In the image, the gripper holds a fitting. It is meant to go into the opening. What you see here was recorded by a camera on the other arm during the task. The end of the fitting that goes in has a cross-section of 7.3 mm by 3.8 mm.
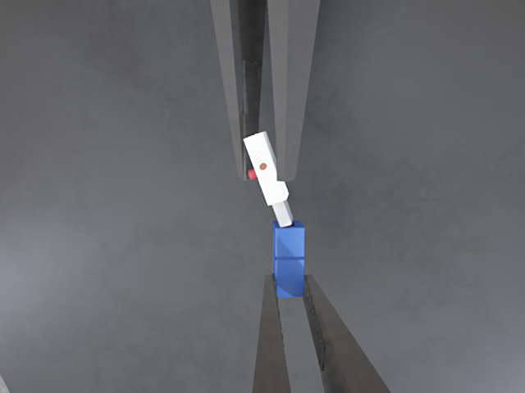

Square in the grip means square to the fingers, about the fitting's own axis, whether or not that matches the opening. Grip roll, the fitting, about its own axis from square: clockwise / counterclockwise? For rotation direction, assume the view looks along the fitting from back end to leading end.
Counterclockwise
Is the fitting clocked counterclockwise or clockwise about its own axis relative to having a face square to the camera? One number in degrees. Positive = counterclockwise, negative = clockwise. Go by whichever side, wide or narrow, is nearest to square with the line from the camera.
-10
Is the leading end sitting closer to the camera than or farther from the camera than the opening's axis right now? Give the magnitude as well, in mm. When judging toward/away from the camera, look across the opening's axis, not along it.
Closer, 2.8 mm
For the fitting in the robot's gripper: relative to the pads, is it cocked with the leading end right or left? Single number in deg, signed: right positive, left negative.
16
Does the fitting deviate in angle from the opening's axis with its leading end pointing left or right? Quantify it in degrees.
Right, 20°
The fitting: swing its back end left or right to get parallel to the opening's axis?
Right
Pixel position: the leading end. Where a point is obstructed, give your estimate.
x=287, y=222
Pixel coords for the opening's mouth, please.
x=288, y=224
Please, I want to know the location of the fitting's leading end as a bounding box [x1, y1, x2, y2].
[280, 218, 293, 227]
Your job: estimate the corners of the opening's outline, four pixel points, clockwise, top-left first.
x=280, y=222, x=293, y=221, x=295, y=226, x=282, y=226
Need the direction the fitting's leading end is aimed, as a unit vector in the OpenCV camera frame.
[0.35, 0.93, 0.16]
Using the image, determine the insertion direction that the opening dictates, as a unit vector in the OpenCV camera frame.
[0.01, 0.99, 0.13]
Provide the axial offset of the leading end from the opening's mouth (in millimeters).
1.1 mm
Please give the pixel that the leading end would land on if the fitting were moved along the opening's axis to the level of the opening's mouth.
x=287, y=225
